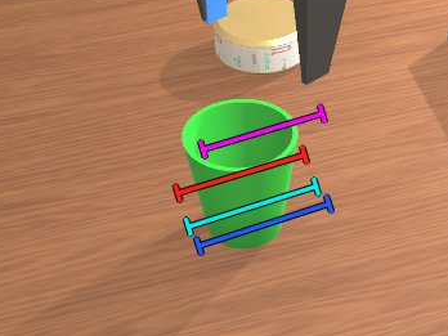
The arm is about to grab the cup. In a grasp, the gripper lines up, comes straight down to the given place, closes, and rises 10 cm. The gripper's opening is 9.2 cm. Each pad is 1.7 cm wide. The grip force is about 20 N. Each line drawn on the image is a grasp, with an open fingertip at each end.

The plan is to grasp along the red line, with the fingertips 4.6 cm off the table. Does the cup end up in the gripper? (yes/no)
yes
